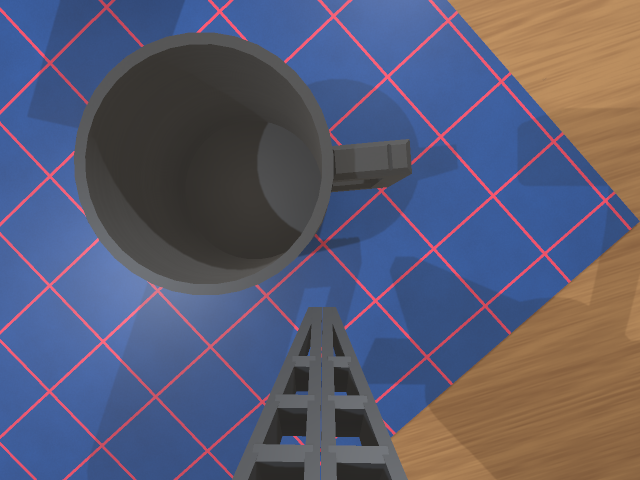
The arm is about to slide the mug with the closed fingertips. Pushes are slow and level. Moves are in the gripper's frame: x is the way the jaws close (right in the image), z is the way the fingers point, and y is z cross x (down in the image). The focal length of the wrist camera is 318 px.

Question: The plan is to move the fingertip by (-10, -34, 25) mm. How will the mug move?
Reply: It slides, and turns counterclockwise by about 15° (seen from above).

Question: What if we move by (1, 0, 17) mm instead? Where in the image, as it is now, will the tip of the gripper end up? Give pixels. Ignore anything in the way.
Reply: (323, 278)

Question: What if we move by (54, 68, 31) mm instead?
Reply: (420, 348)

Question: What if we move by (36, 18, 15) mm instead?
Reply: (411, 313)

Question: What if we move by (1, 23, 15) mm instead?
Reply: (324, 320)

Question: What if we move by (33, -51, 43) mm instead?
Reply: (422, 119)

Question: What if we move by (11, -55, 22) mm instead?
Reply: (363, 128)

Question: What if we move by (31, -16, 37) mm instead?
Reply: (400, 215)

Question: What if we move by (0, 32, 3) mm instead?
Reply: (321, 359)
